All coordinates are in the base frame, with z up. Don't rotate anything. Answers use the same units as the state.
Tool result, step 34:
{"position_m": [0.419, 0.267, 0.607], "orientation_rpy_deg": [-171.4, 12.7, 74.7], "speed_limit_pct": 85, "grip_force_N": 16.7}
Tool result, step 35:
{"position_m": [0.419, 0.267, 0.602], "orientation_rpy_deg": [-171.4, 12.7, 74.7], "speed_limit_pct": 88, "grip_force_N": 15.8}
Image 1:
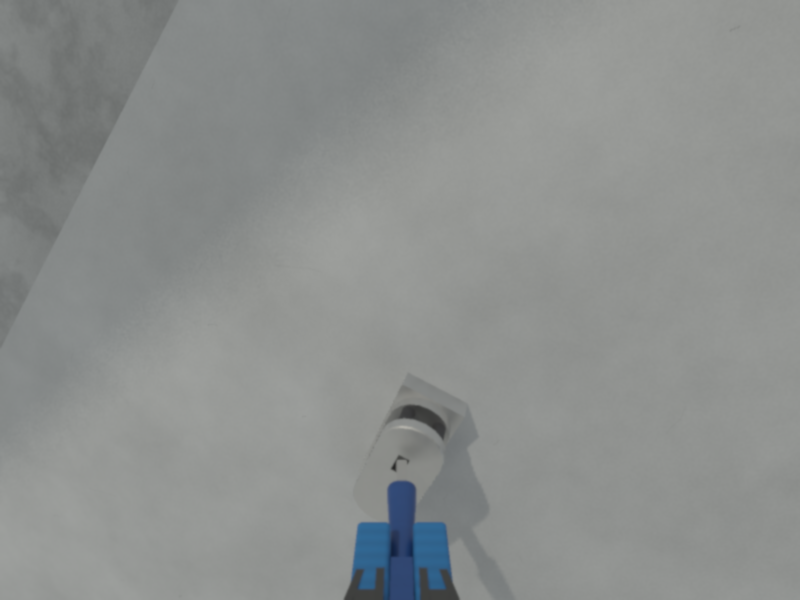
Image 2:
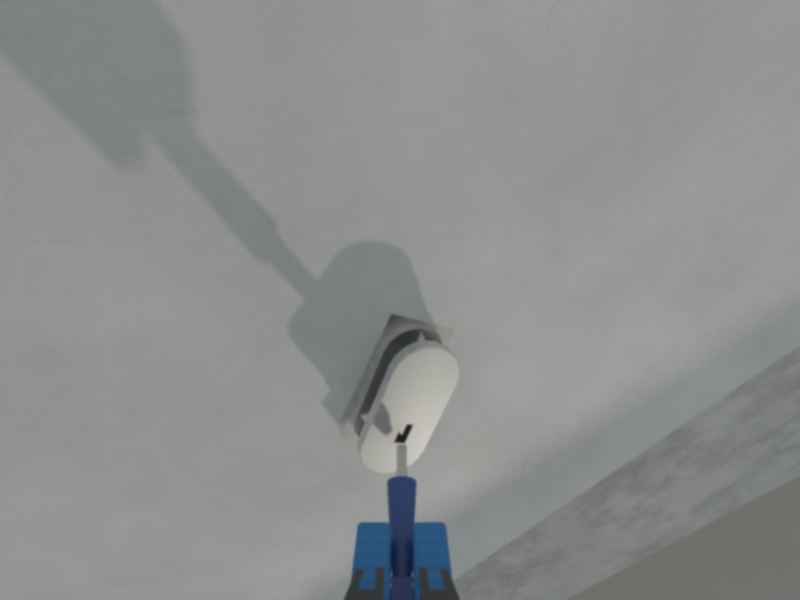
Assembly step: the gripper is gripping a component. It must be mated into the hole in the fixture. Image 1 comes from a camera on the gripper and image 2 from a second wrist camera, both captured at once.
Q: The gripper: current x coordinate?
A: 0.419
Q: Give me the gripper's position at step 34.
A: [0.419, 0.267, 0.607]
